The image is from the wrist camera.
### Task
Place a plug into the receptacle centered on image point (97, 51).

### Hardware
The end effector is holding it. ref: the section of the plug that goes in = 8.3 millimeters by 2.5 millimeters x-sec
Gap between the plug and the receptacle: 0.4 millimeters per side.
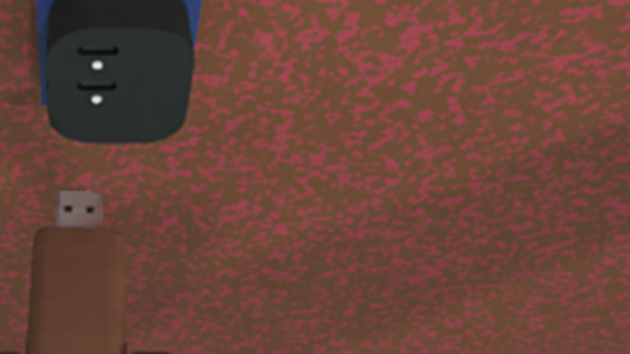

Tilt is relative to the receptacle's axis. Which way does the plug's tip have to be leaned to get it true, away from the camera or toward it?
Away

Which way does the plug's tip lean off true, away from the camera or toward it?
Toward

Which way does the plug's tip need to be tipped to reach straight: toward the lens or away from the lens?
Away from the lens, by 4°.

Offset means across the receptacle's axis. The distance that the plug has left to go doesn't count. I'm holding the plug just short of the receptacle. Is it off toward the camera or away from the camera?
It's off toward the camera.

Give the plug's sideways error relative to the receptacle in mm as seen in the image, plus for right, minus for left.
-3.7 mm

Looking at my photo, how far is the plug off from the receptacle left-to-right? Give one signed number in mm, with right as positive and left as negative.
-3.7 mm

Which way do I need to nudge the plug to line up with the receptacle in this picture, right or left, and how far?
Right, 3.7 mm
